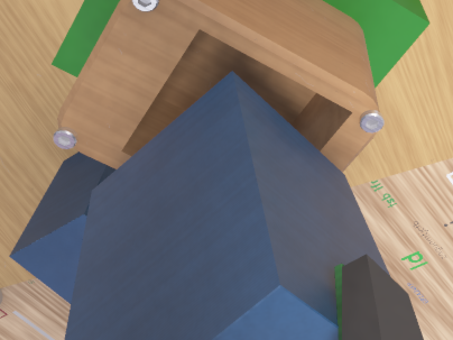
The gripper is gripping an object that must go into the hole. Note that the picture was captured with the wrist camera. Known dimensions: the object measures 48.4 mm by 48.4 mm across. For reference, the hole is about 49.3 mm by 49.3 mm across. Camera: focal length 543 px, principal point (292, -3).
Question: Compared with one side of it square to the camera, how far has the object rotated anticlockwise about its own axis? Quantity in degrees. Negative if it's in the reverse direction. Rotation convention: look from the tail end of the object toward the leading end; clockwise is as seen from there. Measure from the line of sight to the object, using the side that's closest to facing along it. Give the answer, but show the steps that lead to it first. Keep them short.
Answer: Across its leading end, its midline runs from (159, 236) to (292, 125)
Square to the camera, that would run from (133, 199) to (311, 164)
So it's rolled about 35° anticlockwise
Answer: 35
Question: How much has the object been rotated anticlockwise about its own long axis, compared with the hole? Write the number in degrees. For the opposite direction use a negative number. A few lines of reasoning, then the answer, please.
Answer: Across its leading end, its midline runs from (159, 236) to (292, 125)
Matched to the hole, that would run from (182, 246) to (270, 111)
So it's rolled about 19° clockwise
Answer: -19
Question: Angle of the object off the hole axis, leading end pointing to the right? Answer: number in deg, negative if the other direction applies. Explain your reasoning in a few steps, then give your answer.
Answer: Leading end at (224, 181)
30 mm back along its center line: (237, 272)
If it were straight, that would be at (207, 281)
The difference has a component of 28.8 px to the right
At about 4.51 px/mm, that's 28.8 / 4.51 = 6.4 mm
Its tail end leans asin(6.4 / 30) = 12° that way, so its leading end points to the left
Answer: -12
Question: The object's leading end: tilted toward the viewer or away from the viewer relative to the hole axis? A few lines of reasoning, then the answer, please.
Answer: If it were straight, the object would be seen about 45° from end-on
It's seen about 40° from end-on
Its tail end leans 45 - 40 = 5° toward the viewer, so its leading end points away from the viewer
Answer: away
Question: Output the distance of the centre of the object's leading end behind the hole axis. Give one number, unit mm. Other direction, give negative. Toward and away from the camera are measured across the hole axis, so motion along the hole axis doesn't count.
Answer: 5.7
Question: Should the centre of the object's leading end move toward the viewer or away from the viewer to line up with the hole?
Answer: toward
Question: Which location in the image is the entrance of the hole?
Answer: (234, 132)
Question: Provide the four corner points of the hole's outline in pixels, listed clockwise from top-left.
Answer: (199, 29), (352, 112), (263, 218), (121, 151)
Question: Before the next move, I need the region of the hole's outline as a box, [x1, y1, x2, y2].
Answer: [121, 29, 352, 218]
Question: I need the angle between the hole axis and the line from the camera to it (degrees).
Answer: 40°
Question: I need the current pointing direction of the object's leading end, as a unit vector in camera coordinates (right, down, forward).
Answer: [-0.21, -0.36, 0.91]
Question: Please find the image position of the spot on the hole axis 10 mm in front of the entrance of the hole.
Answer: (229, 156)
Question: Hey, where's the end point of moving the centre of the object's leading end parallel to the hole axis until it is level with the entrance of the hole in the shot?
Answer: (231, 147)
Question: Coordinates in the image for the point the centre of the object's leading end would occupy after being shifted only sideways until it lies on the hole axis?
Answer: (228, 165)
